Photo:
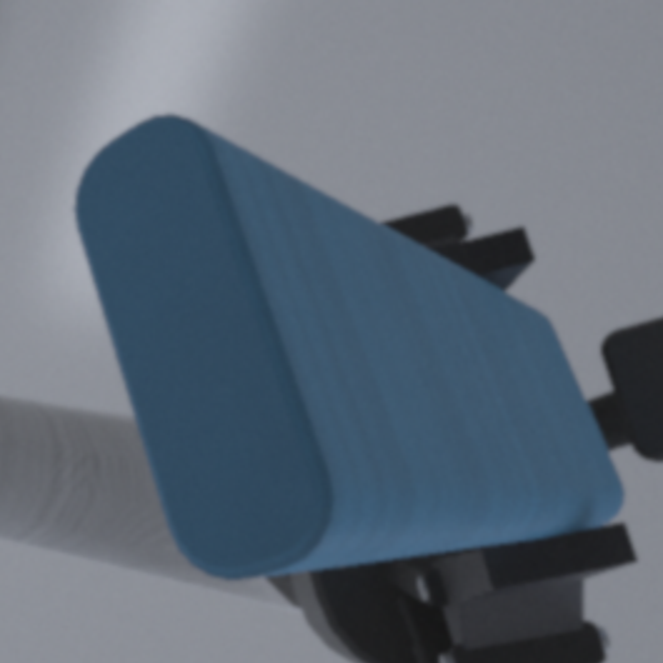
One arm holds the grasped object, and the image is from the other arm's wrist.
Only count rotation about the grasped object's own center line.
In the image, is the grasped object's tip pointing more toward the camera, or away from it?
Toward

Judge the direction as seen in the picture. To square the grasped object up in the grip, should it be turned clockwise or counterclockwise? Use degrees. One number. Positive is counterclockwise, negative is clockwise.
-4.4
